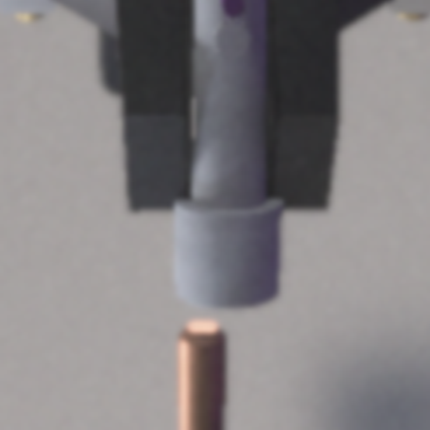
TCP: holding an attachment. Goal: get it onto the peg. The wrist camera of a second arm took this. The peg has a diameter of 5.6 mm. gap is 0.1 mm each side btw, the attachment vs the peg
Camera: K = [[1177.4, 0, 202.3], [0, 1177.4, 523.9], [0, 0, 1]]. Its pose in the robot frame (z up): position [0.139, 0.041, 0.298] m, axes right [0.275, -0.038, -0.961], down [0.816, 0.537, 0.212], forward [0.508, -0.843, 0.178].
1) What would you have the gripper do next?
Swing the attachment's rear end 3 deg toward the viewer, pivoting on its leading end. Move the attachment 3 mm to the left. Then guide it straight on.
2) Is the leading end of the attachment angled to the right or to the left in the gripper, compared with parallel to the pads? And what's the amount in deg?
0 deg
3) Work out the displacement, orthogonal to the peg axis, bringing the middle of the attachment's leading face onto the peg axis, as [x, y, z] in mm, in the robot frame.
[-0.8, 0.1, 2.7]
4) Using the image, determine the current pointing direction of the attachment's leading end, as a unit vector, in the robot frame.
[0.96, 0.06, 0.27]
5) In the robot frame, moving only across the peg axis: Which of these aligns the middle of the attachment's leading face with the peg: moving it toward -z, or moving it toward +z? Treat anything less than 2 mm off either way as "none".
+z
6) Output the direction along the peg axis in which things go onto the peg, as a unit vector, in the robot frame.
[0.96, 0.00, 0.27]
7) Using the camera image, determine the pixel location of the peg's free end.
(202, 326)
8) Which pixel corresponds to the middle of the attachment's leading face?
(227, 293)
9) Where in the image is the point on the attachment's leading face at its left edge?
(175, 293)
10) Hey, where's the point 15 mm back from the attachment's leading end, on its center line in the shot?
(229, 156)
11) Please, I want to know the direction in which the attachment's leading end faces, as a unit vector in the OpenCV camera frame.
[0.00, 0.87, 0.49]
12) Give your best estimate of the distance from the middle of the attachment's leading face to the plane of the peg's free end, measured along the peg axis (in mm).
4
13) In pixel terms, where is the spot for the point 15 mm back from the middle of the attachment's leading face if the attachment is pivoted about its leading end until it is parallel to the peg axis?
(229, 158)
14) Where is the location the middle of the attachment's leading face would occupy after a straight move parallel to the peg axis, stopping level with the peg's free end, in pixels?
(227, 326)
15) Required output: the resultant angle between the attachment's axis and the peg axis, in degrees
3
